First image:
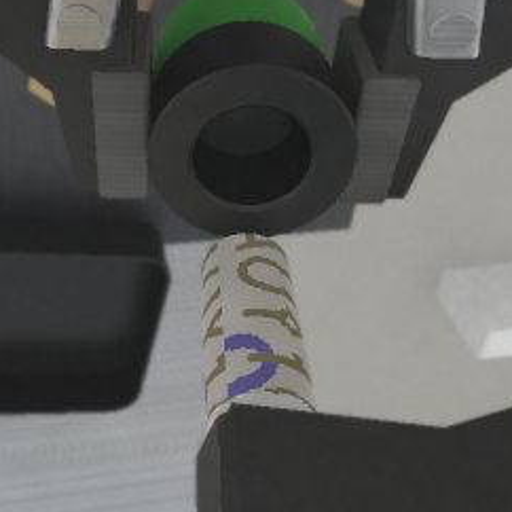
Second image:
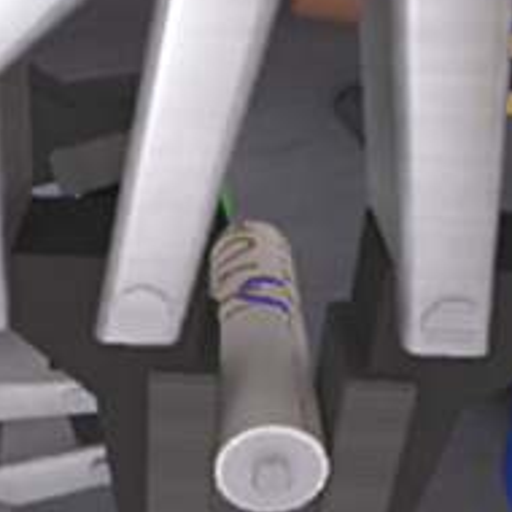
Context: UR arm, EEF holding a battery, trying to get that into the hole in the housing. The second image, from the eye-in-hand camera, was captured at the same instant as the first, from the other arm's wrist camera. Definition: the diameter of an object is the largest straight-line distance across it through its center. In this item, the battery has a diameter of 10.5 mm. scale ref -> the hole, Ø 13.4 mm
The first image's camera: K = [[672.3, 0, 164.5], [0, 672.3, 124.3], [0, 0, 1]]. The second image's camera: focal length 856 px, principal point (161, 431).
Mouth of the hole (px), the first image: (252, 161)
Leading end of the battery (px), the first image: (244, 264)
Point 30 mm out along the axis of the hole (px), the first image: (288, 391)
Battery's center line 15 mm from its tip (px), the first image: (255, 367)
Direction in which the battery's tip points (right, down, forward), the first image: [0.02, -0.52, 0.85]
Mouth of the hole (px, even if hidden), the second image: (146, 274)
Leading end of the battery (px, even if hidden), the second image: (250, 257)
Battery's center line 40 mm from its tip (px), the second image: (268, 446)
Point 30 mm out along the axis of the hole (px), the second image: (132, 403)
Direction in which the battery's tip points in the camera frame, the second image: [0.04, -0.62, 0.79]
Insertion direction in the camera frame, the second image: [0.04, -0.62, 0.79]
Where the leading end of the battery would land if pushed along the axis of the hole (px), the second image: (249, 253)
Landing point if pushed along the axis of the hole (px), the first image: (243, 257)
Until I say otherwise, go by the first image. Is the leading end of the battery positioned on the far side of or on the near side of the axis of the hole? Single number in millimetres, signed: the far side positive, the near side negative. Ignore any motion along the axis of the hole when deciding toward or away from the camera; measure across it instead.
14.2
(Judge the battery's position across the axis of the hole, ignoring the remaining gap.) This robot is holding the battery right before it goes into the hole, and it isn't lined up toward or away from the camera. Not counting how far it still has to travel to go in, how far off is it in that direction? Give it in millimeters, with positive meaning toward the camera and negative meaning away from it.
-14.2 mm
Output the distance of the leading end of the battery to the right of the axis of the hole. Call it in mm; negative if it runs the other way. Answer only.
-2.5
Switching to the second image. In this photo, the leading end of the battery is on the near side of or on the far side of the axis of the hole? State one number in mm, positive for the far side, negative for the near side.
-3.2
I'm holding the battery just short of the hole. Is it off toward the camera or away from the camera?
It's off toward the camera.
